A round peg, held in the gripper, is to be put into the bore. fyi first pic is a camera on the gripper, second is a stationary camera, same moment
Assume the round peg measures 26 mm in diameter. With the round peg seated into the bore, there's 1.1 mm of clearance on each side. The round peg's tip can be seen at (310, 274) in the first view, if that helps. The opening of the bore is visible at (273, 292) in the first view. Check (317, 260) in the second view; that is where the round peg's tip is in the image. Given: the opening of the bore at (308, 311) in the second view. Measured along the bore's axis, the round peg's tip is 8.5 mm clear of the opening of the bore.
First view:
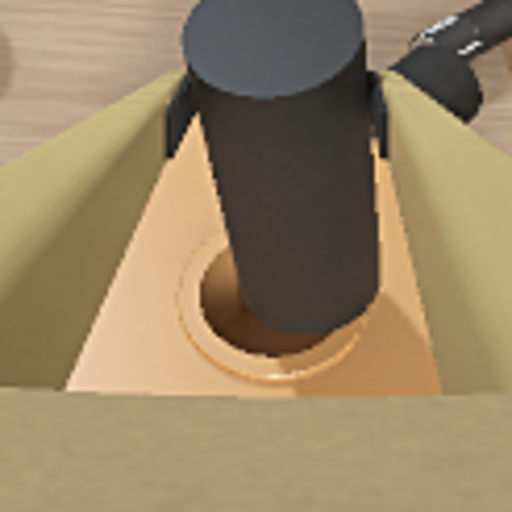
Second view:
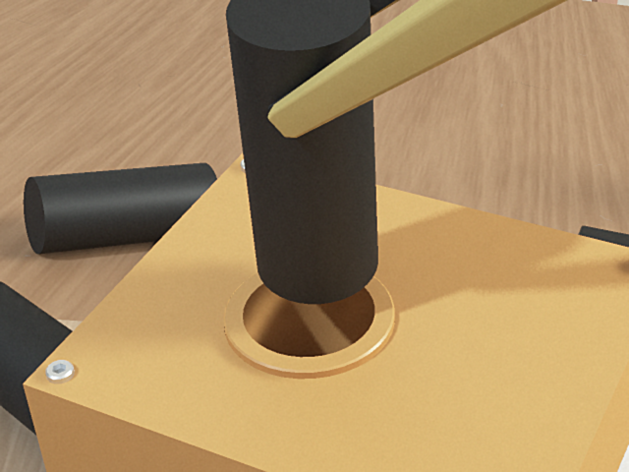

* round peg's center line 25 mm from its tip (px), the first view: (297, 191)
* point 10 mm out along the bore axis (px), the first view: (272, 263)
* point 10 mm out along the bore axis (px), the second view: (306, 275)
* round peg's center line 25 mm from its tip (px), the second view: (310, 170)
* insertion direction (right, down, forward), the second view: [0.05, 0.79, 0.61]
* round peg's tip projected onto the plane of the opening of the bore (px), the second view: (319, 291)
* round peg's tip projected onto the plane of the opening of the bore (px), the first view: (310, 299)
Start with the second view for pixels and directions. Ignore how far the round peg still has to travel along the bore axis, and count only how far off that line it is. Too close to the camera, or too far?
Too far.
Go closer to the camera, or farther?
Closer.
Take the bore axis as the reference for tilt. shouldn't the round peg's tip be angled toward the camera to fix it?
yes
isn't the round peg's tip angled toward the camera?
no
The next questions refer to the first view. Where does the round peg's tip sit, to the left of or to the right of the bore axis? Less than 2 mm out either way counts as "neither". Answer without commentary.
right
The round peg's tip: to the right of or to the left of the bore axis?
right
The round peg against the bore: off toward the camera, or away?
toward the camera
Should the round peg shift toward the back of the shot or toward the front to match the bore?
Toward the back
